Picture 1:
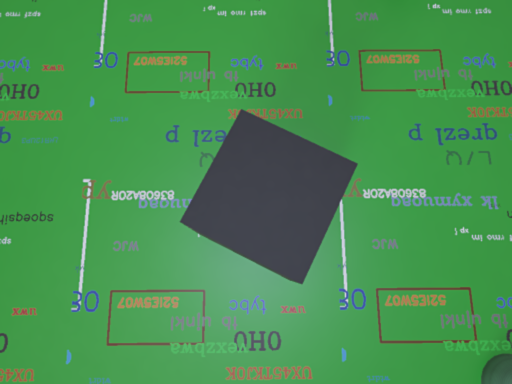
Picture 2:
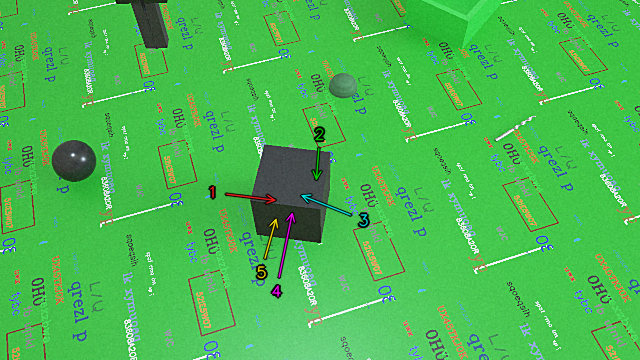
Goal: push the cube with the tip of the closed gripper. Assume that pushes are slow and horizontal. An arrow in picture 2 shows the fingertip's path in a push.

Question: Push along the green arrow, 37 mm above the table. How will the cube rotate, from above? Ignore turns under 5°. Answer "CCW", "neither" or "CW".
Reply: CW

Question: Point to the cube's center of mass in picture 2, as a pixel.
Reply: [292, 194]
